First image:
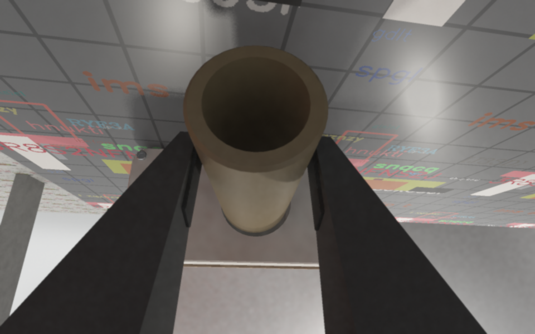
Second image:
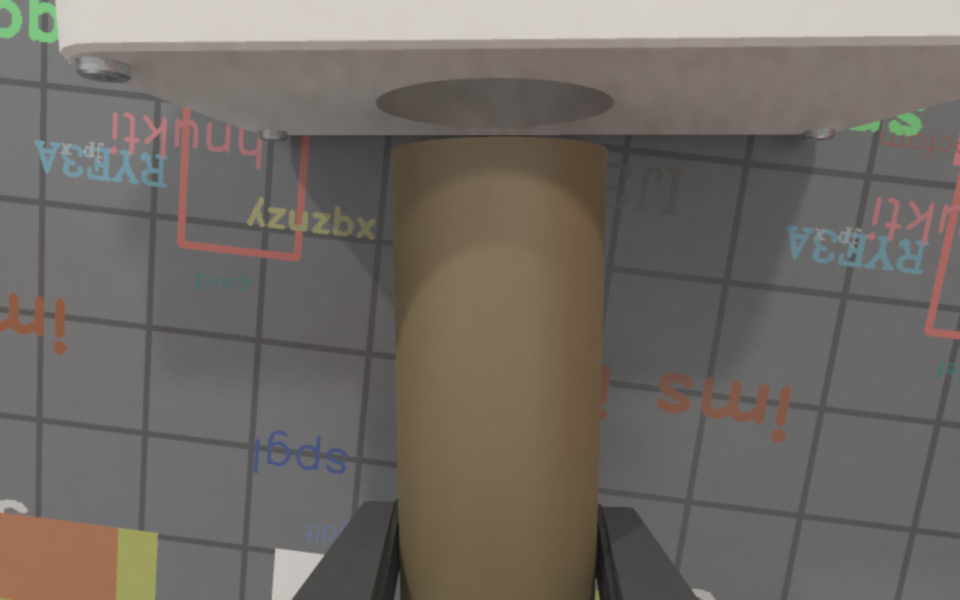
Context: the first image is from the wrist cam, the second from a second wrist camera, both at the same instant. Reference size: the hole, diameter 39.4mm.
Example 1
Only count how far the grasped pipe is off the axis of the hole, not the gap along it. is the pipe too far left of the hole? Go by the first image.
yes

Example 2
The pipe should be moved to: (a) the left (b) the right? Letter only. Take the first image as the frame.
b

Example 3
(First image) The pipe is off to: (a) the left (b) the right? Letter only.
a
